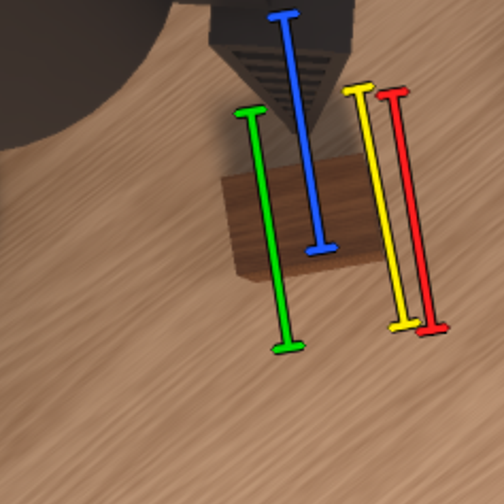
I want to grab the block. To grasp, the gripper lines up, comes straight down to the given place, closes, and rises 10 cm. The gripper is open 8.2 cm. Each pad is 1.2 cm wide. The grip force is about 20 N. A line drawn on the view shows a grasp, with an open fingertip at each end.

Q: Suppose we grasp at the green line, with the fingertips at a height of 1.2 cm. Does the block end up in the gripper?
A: Yes
